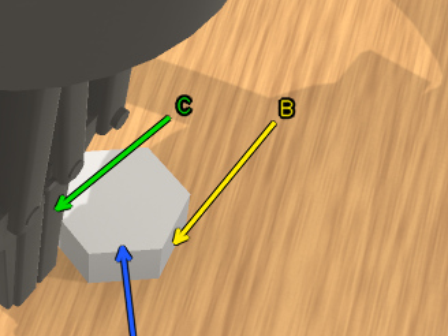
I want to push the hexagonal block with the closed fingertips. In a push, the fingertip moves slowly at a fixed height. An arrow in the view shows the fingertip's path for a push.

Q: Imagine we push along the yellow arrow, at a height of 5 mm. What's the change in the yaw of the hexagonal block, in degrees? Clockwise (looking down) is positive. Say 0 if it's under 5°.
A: 43
